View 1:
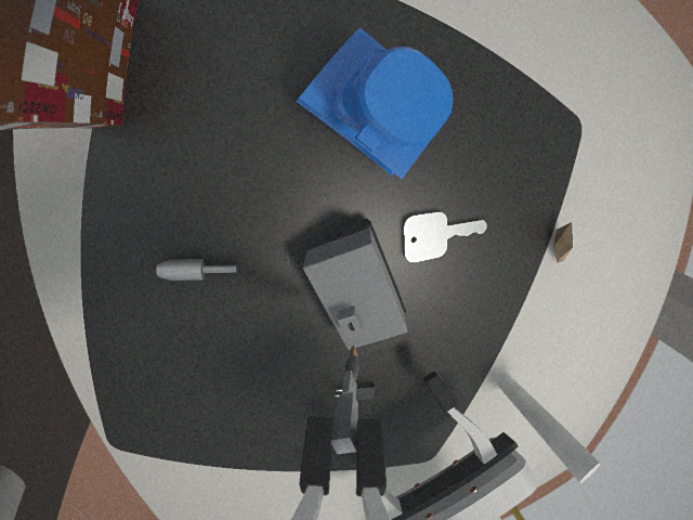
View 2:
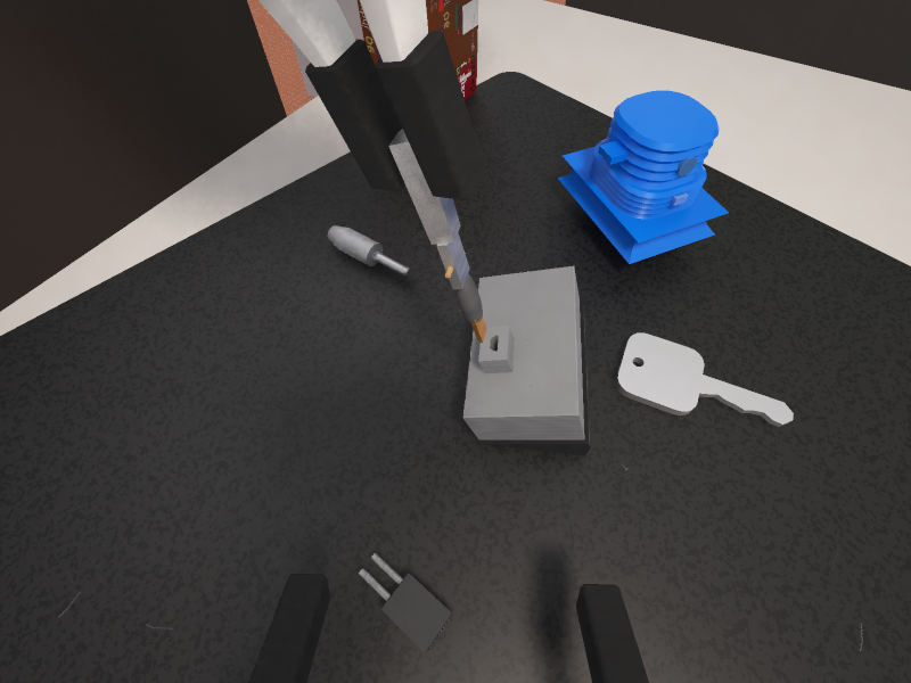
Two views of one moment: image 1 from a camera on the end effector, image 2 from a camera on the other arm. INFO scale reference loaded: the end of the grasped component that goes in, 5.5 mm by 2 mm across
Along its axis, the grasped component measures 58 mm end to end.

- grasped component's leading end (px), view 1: [354, 349]
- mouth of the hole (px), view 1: [351, 327]
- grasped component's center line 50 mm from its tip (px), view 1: [345, 429]
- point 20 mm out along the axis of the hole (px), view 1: [350, 355]
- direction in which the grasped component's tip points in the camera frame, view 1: [0.08, -0.32, 0.94]
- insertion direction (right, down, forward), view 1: [0.02, -0.47, 0.88]
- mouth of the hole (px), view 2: [494, 343]
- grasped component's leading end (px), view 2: [481, 336]
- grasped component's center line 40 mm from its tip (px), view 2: [438, 213]
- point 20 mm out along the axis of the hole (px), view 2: [476, 303]
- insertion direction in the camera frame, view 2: [0.31, 0.54, 0.78]
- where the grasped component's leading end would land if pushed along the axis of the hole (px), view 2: [491, 356]
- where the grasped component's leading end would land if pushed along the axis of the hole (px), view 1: [354, 334]

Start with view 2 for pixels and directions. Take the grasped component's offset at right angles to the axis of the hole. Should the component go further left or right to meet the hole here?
right

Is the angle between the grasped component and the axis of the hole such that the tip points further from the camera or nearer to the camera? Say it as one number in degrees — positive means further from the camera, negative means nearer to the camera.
-9

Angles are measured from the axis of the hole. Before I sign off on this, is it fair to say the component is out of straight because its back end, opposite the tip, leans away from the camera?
Yes

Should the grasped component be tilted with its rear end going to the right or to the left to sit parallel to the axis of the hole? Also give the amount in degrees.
left, 5°

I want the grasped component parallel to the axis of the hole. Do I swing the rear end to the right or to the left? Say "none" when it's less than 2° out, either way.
left

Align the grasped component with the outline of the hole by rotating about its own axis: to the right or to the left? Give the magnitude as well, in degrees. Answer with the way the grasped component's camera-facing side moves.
right, 4°

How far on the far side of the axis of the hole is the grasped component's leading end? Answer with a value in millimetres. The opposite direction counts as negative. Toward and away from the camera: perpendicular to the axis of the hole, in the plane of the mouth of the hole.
-4.3

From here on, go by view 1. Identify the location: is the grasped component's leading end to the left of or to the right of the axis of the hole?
right

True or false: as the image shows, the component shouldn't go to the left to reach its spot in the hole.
False

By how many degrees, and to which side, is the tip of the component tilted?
3° to the right

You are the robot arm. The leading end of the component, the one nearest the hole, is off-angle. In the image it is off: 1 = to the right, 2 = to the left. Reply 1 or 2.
1
